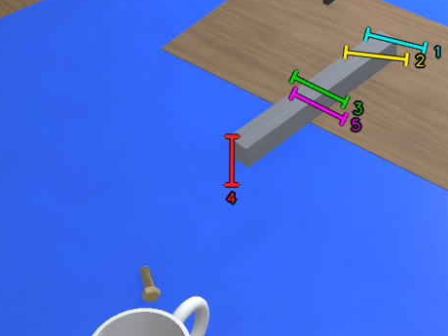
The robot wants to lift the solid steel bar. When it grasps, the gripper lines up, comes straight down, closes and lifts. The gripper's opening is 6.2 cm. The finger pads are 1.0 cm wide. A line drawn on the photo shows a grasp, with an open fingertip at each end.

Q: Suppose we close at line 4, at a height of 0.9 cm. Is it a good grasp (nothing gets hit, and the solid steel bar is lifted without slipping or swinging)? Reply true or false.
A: false
